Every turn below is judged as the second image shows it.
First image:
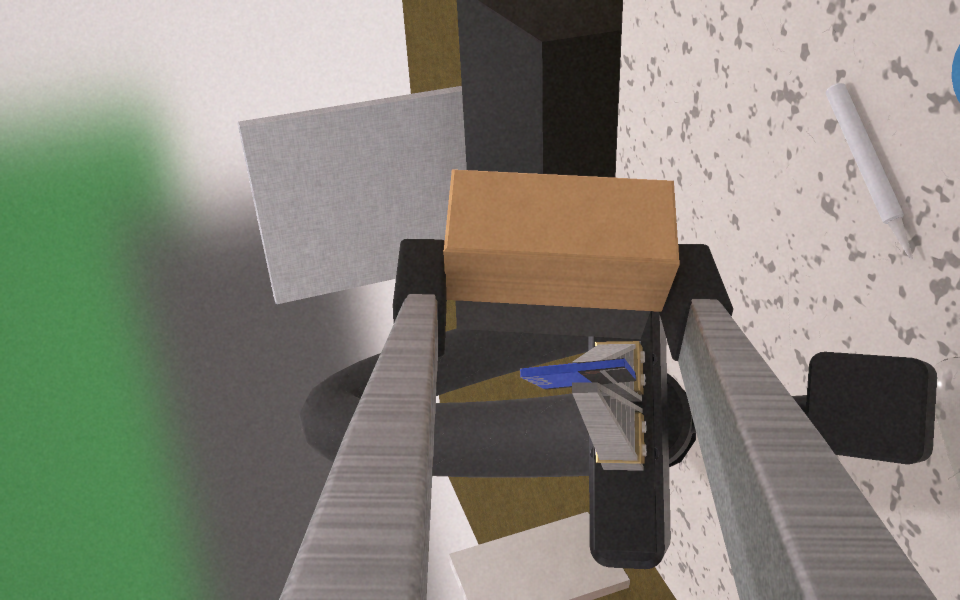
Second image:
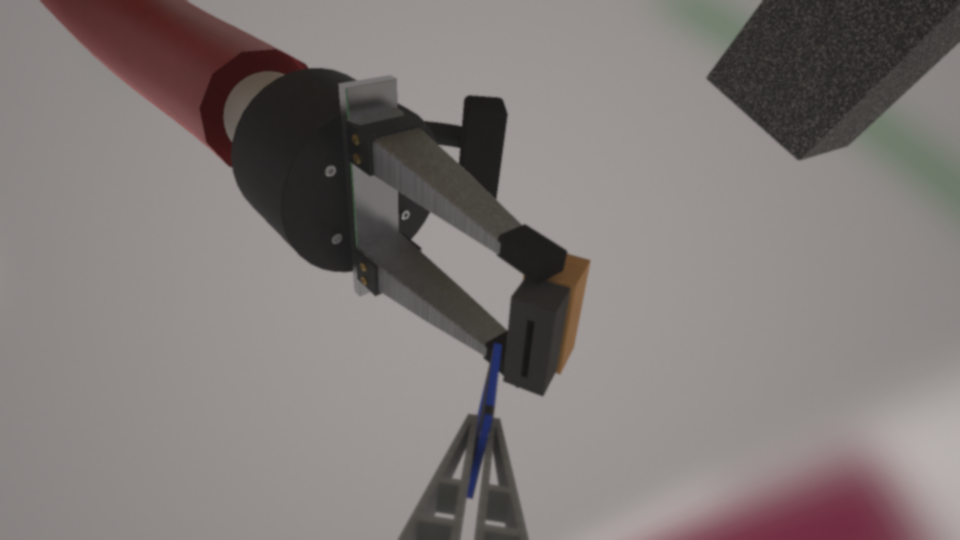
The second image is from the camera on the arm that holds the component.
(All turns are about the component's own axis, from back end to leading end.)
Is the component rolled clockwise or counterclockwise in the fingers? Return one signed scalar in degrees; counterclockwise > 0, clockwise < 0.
-5

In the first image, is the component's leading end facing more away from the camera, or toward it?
Toward

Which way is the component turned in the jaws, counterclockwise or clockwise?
Clockwise
